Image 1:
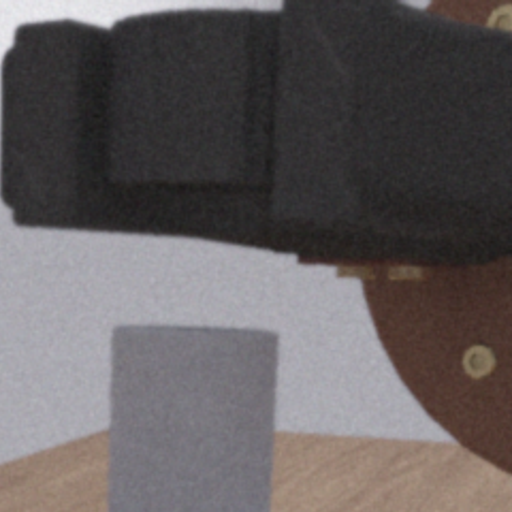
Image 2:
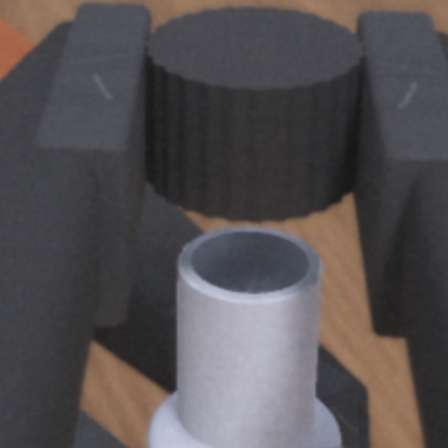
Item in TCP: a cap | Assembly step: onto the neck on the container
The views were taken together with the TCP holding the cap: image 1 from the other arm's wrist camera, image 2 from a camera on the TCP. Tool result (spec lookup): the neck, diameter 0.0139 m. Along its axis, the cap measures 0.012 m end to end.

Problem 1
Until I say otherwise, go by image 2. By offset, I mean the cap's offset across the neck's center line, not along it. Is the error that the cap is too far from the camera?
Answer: No

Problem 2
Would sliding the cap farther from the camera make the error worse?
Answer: No

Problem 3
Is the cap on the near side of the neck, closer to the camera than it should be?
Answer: Yes
